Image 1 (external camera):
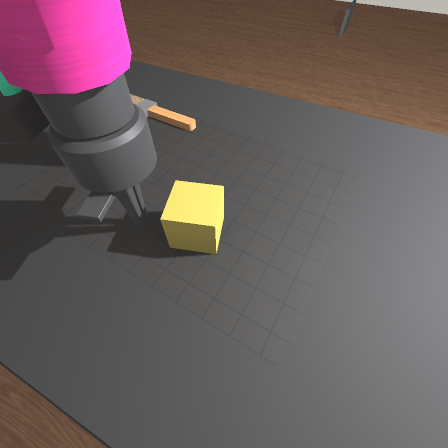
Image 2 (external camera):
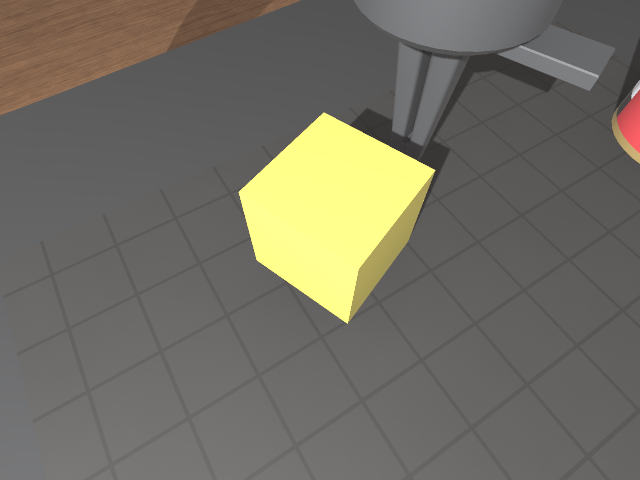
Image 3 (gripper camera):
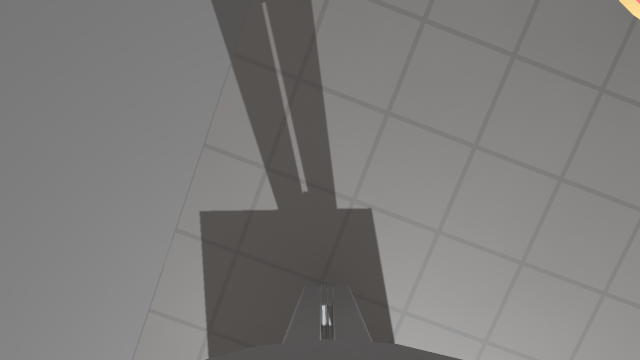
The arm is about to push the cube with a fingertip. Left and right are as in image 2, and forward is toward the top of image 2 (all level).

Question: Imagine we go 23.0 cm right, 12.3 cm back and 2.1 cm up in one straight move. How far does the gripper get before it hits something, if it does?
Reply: All the way
